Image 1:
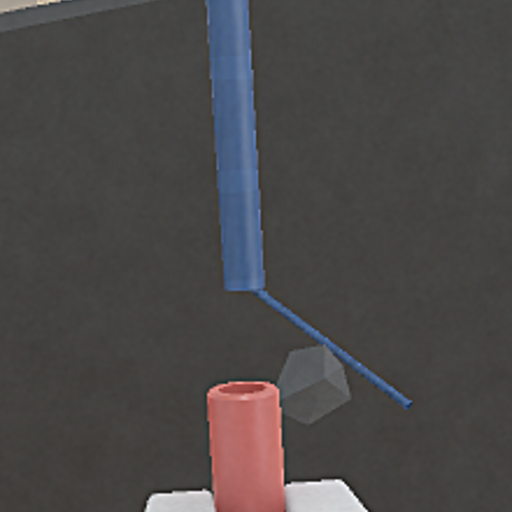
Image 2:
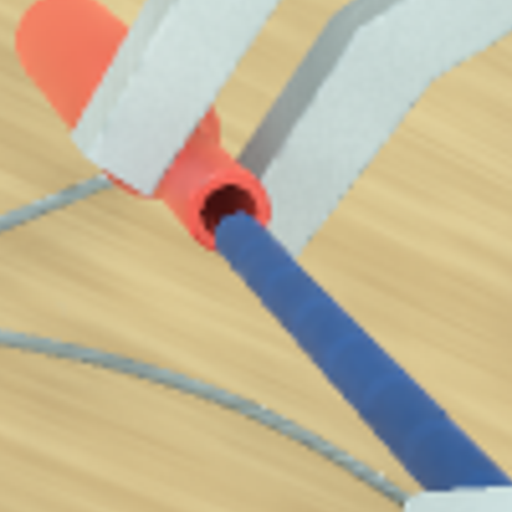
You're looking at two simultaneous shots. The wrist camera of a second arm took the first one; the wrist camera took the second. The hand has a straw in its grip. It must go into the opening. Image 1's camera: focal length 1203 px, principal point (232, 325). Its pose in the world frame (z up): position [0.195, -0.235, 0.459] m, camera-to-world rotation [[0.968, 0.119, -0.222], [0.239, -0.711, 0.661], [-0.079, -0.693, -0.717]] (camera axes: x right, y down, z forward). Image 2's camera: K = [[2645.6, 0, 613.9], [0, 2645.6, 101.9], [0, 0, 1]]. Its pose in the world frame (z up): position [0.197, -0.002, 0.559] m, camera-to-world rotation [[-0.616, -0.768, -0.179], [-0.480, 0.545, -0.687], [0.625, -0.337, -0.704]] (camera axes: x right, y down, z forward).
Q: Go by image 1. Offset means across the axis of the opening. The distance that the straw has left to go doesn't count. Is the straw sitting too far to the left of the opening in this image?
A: No
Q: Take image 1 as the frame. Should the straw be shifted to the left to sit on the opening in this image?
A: Yes
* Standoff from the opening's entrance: 11.3 mm
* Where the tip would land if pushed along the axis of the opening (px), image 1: (250, 386)
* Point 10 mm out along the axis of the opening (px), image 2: (249, 233)
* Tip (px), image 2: (238, 237)
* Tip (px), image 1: (244, 287)
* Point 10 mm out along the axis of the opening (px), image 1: (237, 300)
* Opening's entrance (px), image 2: (229, 212)
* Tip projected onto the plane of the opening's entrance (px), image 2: (216, 214)
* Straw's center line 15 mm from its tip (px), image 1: (236, 152)
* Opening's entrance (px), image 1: (242, 388)
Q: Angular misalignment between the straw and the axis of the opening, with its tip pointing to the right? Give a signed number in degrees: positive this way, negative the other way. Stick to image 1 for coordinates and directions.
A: 0
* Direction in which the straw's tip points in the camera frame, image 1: [0.06, 0.98, 0.17]
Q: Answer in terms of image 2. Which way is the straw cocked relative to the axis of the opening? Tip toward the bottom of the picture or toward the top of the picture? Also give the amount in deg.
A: 0°
